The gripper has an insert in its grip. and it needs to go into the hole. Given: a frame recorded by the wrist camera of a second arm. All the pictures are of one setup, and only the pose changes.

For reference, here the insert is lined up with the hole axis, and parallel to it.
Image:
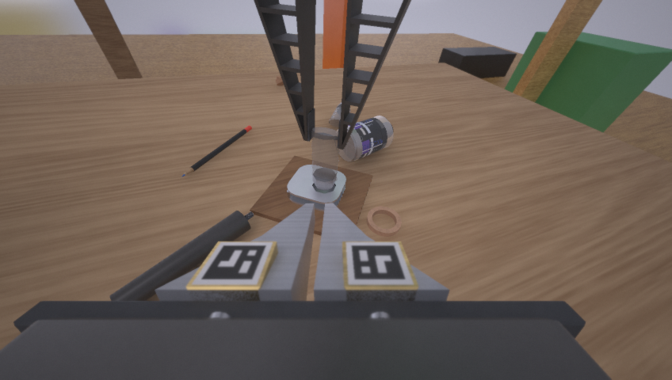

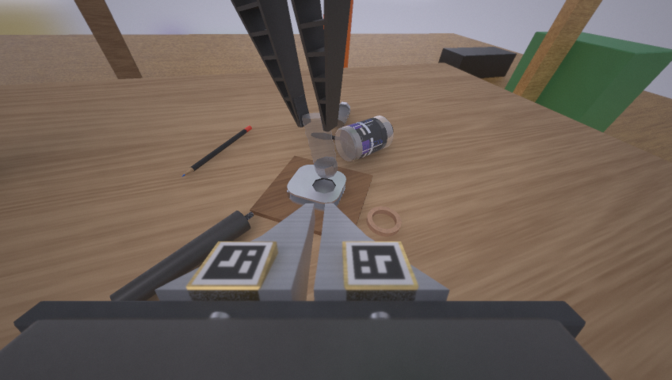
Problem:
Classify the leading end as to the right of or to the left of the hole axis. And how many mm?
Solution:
right, 3 mm
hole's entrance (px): [324, 185]
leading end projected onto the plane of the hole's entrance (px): [327, 181]
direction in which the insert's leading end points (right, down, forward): [0.16, 0.77, 0.61]

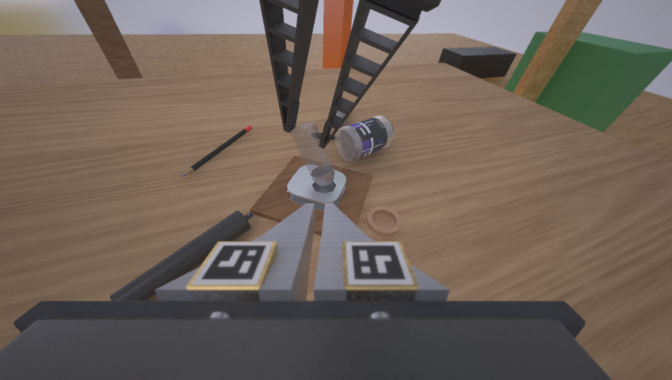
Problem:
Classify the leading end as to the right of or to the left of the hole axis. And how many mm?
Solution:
right, 2 mm
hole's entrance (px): [324, 185]
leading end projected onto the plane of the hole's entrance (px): [325, 184]
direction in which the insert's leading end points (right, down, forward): [0.32, 0.77, 0.56]

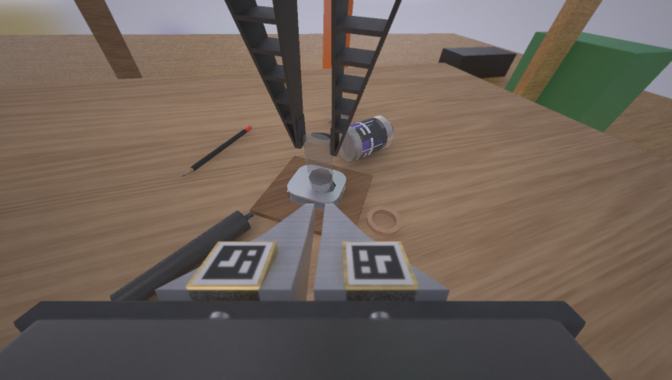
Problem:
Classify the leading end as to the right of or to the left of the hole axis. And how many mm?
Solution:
left, 3 mm
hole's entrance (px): [324, 185]
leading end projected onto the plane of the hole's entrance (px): [321, 186]
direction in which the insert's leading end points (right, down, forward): [0.01, 0.60, 0.80]
